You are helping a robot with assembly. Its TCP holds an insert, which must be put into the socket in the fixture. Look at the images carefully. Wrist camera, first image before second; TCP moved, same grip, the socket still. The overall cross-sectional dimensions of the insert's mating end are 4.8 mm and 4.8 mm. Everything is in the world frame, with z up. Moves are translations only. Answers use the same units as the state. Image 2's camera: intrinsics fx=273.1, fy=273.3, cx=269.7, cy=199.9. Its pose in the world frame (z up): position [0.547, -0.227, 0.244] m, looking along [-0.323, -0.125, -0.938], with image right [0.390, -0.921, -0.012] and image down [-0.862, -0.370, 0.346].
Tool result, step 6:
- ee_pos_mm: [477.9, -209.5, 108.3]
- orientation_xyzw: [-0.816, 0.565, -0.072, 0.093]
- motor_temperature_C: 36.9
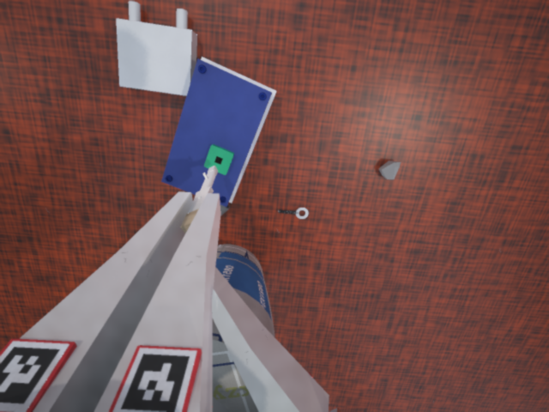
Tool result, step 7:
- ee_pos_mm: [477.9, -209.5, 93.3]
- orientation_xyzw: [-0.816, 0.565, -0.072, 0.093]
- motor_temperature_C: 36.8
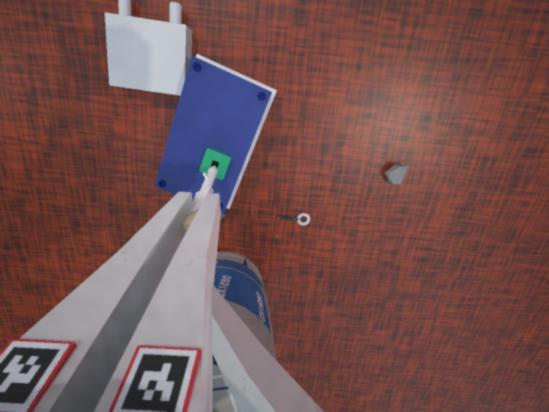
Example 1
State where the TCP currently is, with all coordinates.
[477.9, -209.5, 93.3]
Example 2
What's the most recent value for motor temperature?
36.8 C
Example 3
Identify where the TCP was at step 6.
[477.9, -209.5, 108.3]
